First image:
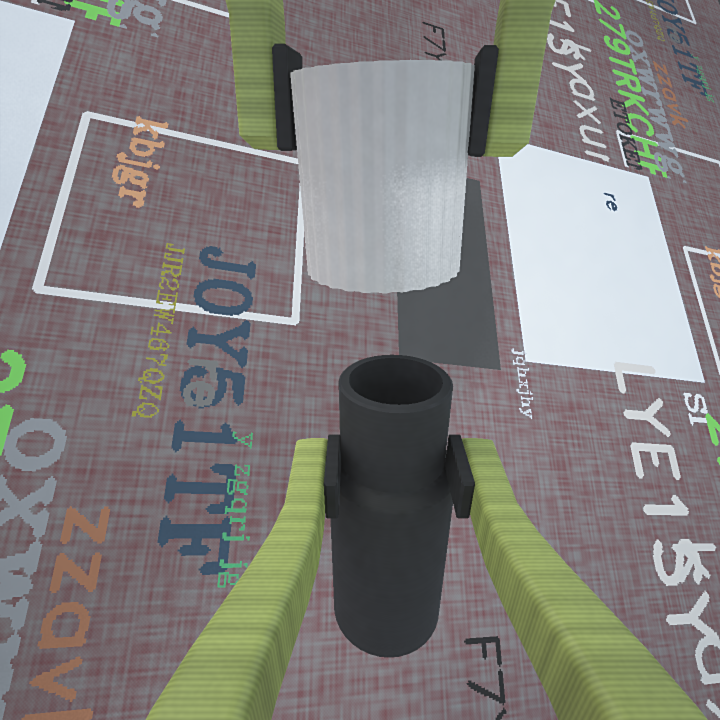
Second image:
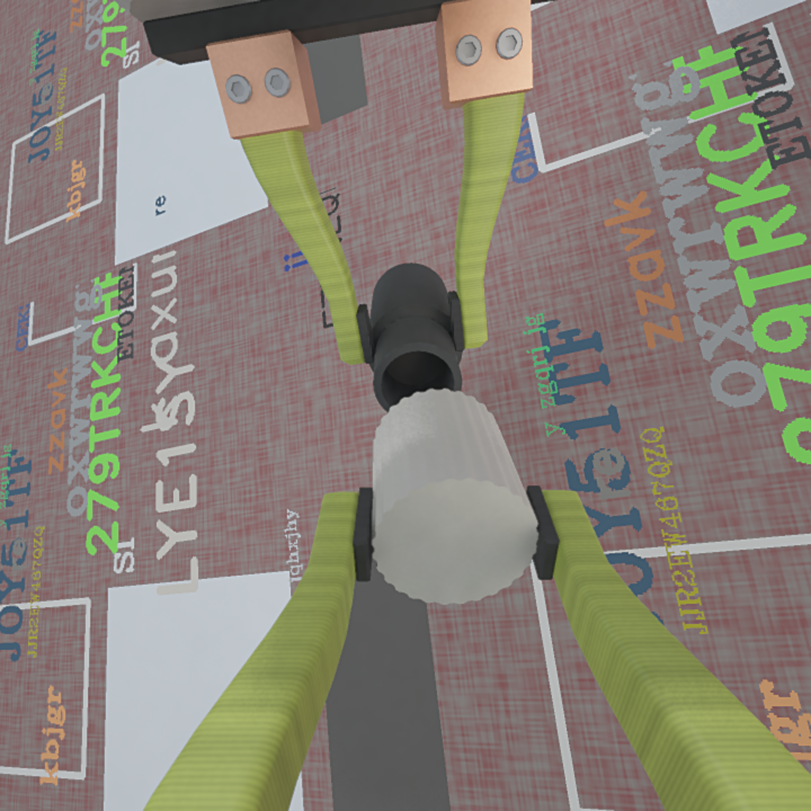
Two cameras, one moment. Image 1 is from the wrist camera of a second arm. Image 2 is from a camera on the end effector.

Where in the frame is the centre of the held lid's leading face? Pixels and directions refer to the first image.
(382, 267)
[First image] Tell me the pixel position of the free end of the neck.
(395, 379)
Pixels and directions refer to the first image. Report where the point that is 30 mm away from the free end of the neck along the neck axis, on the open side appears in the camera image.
(401, 223)
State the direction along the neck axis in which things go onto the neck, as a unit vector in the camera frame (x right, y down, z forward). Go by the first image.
[0.00, 0.89, 0.46]
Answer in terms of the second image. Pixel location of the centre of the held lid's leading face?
(436, 445)
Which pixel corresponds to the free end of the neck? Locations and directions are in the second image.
(417, 385)
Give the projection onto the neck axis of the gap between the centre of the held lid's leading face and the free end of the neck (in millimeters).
21 mm
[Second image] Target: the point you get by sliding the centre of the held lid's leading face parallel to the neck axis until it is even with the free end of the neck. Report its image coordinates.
(430, 399)
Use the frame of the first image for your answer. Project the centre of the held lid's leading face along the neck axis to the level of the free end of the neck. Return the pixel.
(380, 368)
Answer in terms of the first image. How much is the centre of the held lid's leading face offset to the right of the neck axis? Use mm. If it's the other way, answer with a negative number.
-3
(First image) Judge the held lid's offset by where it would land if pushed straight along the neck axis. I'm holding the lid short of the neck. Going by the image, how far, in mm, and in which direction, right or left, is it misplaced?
3 mm, left
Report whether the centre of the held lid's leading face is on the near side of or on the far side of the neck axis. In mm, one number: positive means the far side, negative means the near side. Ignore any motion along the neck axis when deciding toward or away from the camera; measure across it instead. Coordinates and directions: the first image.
4
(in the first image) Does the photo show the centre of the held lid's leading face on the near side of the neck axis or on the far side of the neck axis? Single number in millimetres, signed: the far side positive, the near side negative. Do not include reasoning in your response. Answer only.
4
